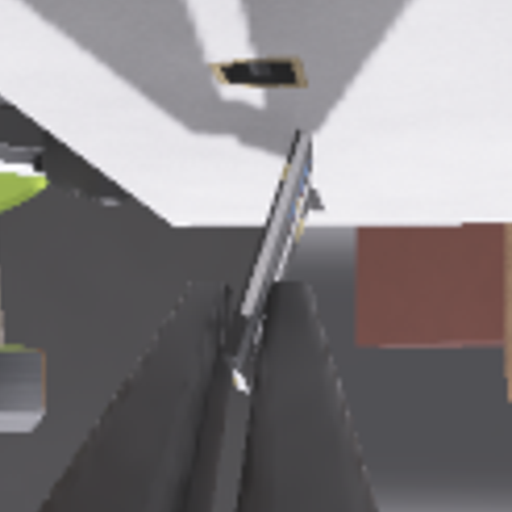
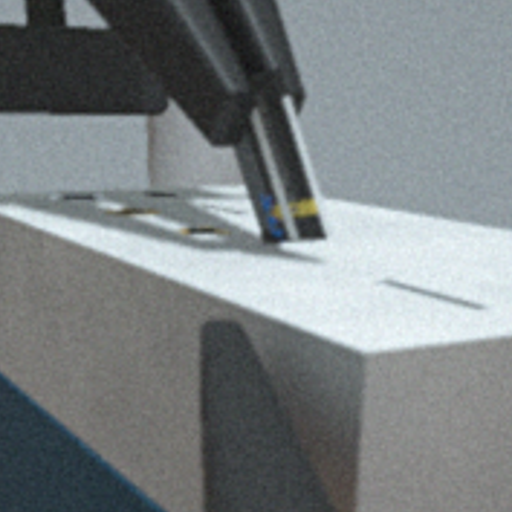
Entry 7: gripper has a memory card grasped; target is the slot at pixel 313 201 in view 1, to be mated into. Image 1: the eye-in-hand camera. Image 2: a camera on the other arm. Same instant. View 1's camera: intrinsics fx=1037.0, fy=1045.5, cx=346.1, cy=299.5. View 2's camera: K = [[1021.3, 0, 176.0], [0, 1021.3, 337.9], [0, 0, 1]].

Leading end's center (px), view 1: (305, 165)
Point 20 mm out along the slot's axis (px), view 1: (313, 309)
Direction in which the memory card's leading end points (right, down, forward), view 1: [0.29, -0.92, 0.26]
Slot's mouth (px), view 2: (429, 293)
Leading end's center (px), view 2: (296, 241)
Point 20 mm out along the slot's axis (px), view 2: (438, 165)
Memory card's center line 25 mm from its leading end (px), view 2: (257, 116)
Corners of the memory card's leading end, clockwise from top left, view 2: (264, 245), (273, 242), (333, 236), (323, 240)
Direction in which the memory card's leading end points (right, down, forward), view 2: [0.32, 0.93, 0.18]
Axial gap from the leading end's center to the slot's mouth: 2.5 mm
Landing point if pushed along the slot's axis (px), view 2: (296, 254)
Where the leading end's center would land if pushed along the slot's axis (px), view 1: (305, 148)
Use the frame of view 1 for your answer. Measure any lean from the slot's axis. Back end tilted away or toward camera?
toward
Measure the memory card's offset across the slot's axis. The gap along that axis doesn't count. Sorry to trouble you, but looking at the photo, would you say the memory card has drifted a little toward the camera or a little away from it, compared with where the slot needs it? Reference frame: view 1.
toward
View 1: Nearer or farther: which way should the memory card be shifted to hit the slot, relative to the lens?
Farther
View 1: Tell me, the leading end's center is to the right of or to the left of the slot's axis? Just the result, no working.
Left
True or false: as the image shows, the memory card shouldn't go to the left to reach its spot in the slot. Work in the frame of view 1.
True
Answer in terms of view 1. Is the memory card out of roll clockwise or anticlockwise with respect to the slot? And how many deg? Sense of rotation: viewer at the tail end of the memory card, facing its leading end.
Clockwise, 3°
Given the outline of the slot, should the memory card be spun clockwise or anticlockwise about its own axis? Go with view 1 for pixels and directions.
Anticlockwise
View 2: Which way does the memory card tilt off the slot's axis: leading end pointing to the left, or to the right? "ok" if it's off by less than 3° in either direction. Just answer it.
Right
